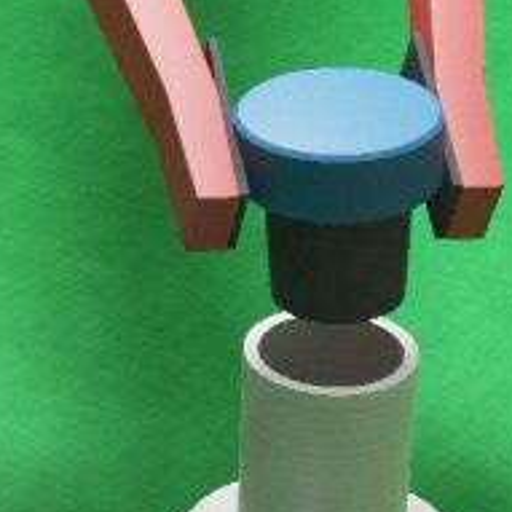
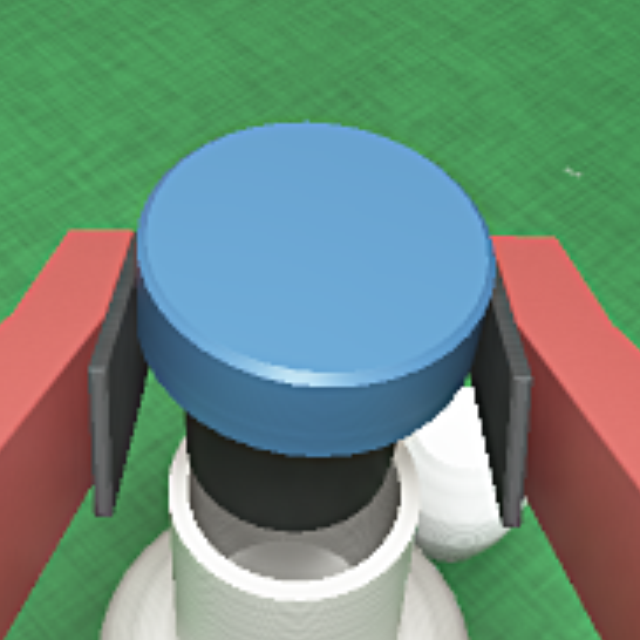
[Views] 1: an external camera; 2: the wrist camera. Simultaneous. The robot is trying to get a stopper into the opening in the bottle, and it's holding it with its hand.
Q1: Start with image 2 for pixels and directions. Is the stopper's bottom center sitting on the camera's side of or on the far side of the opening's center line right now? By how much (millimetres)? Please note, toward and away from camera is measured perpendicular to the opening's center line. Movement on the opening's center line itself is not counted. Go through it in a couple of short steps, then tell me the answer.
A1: Image 2: bottom at (288, 443), opening at (294, 487)
Image 1: bottom at (338, 290), opening at (331, 349)
Let g be the gap along the axis, d the offset away from image 2's camera, and s the offset to the right in image 2
s ≈ -1.1 mm
In image 2 it looks 5.3 mm out along the axis: 0.55 g + 0.84 d = 5.3
In image 1 it looks 11.4 mm out along the axis: 0.87 g - 0.48 d - 0.12 s = 11.4
Solving: g = 12.1 mm, d = -1.6 mm
So: camera's side, 1.6 mm

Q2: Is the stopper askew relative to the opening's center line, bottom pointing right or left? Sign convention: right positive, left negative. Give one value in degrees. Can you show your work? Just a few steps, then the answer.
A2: Bottom at (288, 443)
30 mm back along its center line: (310, 287)
If it were straight, that would be at (296, 289)
The difference has a component of 14.2 px right
At about 8.97 px/mm, that's 14.2 / 8.97 = 1.6 mm
Its top leans asin(1.6 / 30) = 3° that way, so its bottom points left
So: -3

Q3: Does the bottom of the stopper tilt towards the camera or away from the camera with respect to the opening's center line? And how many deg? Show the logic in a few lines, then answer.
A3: If it were straight, the stopper would be seen about 35° from end-on
It's seen about 36° from end-on
Its top leans 36 - 35 = 1° away from the camera, so its bottom points towards the camera
So: towards, 1°

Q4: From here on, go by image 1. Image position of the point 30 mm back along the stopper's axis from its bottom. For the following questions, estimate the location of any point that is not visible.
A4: (338, 149)

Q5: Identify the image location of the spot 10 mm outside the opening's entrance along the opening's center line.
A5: (333, 304)

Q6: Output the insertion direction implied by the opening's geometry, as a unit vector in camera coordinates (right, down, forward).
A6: [-0.03, 0.89, 0.45]

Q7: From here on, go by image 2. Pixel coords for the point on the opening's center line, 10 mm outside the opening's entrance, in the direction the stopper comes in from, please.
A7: (296, 443)

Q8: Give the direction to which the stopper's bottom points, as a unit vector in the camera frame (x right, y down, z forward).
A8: [-0.05, 0.68, 0.73]

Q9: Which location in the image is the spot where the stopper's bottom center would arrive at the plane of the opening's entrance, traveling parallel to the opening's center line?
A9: (285, 496)

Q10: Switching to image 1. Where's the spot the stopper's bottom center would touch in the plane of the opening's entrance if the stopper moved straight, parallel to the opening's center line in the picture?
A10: (334, 345)
